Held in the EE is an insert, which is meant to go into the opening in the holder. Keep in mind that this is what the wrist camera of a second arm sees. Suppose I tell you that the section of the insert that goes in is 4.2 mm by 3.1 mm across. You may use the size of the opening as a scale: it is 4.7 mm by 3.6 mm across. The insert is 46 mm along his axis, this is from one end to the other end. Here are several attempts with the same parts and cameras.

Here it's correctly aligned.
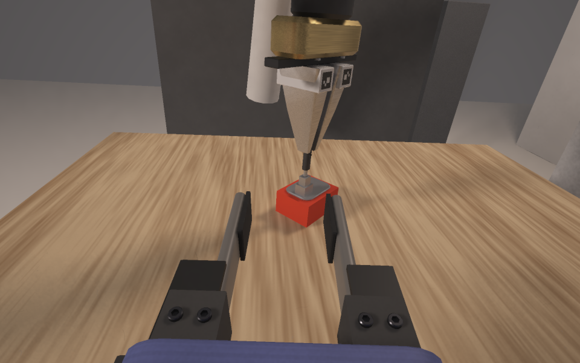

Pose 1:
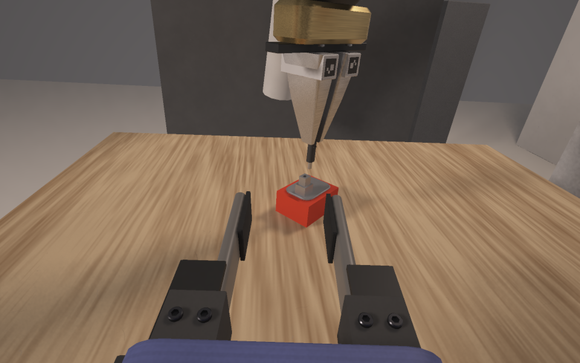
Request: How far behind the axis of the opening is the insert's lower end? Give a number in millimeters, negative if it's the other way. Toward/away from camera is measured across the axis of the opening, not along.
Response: -2.3

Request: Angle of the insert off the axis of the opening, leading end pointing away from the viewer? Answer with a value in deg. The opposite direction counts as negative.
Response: 0
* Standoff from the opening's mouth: 9.6 mm

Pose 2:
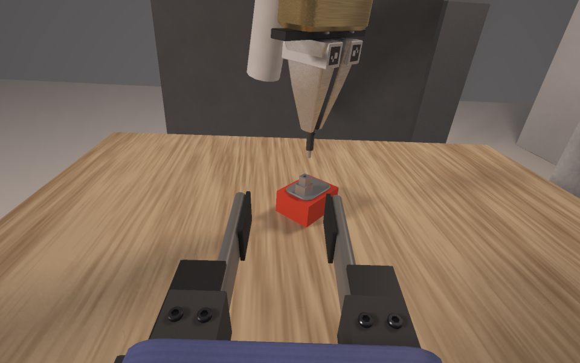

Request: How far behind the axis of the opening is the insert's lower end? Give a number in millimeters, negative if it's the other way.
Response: 0.5

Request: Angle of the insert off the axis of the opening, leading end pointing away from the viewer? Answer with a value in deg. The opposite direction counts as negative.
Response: -3
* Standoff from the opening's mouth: 19.2 mm

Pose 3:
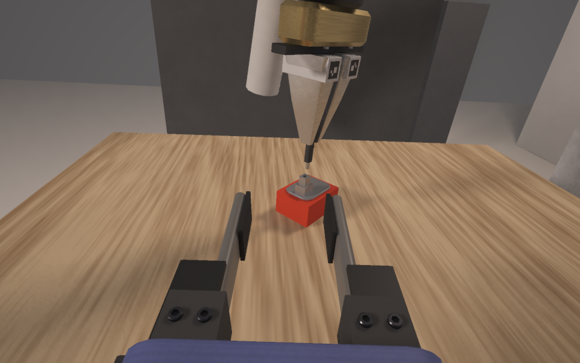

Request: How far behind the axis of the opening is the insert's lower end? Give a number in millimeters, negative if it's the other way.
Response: -0.7

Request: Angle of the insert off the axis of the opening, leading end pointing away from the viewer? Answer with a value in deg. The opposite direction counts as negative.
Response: 0
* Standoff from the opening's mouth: 8.5 mm

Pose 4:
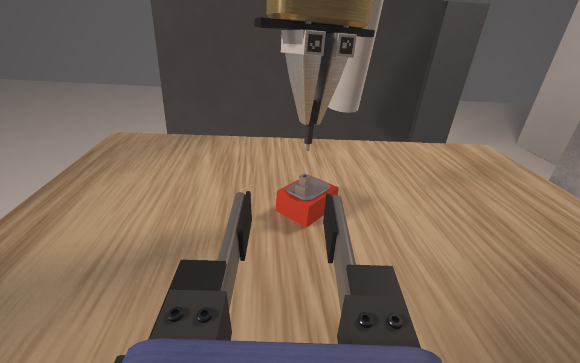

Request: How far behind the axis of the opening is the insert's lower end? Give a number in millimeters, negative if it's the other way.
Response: 9.6

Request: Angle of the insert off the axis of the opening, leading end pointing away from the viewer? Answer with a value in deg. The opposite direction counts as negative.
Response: -4
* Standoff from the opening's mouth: 21.8 mm

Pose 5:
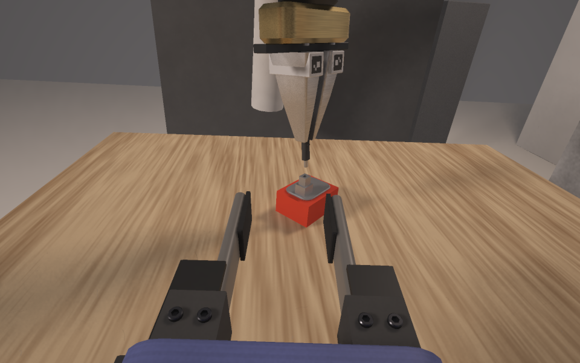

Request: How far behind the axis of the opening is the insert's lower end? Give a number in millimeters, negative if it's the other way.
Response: 3.0

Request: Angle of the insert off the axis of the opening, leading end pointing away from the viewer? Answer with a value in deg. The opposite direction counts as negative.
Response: -4
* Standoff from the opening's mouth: 8.2 mm

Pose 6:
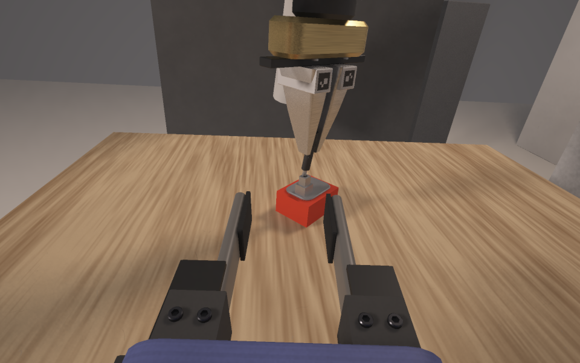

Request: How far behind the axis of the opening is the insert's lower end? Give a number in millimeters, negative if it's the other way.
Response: 0.7

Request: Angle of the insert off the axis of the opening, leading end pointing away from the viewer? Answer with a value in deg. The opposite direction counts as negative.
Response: 8
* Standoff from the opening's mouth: 0.4 mm

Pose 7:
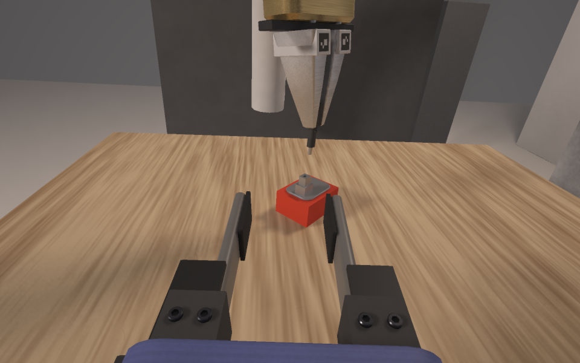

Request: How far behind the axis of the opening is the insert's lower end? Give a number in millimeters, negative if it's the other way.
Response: -0.8

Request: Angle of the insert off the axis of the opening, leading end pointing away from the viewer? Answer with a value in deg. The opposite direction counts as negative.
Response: -2
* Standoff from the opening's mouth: 22.9 mm
